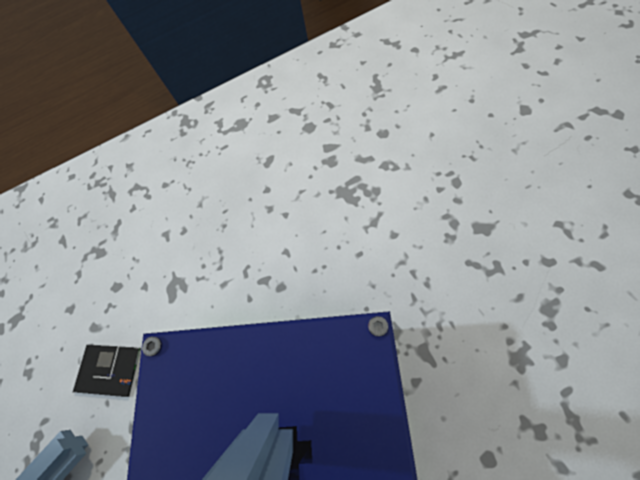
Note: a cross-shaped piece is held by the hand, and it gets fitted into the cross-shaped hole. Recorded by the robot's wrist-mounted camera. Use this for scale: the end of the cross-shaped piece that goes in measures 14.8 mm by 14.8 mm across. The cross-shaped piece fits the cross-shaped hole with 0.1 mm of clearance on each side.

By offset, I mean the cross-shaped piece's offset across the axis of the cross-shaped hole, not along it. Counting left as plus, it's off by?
4.9 mm

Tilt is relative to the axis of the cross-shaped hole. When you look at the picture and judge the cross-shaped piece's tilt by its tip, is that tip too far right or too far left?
The tip is too far left.

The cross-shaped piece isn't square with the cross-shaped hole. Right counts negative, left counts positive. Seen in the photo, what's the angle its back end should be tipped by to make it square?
5°

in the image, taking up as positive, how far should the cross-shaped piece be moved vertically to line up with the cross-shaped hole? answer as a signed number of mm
-4.6 mm

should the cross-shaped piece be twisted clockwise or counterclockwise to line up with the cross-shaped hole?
counterclockwise

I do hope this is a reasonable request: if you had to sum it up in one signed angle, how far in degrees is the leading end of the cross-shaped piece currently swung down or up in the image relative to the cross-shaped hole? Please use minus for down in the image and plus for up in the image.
+7°

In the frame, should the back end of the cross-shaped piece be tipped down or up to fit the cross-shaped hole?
up
